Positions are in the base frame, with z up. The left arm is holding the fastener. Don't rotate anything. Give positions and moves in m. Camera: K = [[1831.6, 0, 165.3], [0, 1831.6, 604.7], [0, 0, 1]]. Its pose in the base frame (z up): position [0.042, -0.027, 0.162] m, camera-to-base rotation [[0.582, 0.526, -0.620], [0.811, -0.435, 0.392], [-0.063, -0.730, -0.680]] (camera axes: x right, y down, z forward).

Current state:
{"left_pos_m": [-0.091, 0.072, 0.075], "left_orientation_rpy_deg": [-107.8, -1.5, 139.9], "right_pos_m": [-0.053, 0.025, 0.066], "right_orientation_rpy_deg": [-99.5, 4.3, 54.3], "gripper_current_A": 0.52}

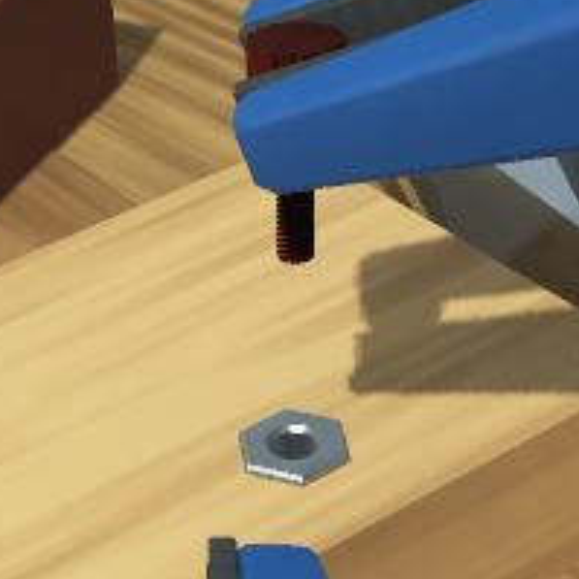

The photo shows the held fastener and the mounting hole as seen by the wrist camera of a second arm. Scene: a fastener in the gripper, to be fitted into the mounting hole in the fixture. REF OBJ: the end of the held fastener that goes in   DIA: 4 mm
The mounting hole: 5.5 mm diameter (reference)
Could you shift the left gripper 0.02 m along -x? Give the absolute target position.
[-0.111, 0.072, 0.075]
